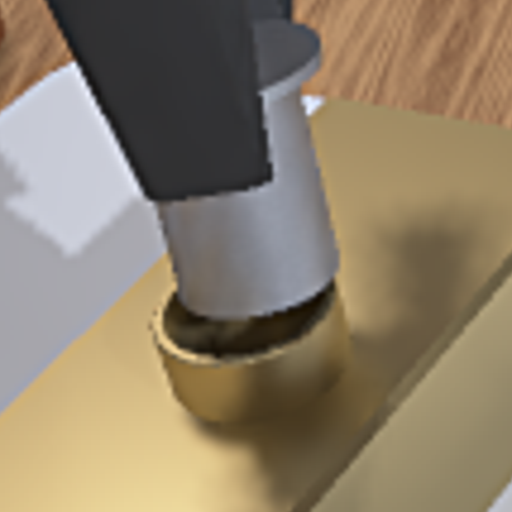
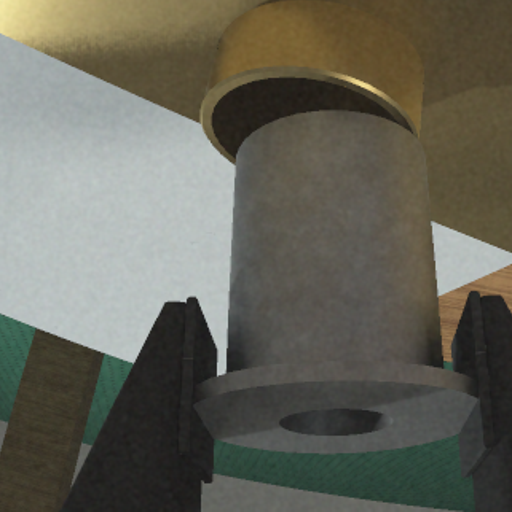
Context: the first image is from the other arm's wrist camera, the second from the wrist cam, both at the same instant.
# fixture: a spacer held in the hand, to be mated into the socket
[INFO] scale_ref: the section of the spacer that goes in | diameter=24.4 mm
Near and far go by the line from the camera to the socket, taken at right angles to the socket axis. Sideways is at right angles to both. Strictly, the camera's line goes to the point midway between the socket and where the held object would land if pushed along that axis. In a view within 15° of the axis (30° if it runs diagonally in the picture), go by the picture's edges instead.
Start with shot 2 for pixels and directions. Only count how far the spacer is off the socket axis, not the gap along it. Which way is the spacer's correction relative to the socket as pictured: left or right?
Left
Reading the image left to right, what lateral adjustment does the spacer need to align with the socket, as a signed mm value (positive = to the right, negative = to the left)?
-3 mm
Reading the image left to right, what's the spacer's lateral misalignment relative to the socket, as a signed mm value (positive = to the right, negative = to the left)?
+3 mm
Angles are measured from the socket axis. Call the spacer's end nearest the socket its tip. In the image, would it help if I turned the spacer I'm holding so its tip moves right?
Yes
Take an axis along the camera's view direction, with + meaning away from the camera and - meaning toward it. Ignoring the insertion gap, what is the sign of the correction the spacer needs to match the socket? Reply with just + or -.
-
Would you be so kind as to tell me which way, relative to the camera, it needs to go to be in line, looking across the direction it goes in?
Toward the camera
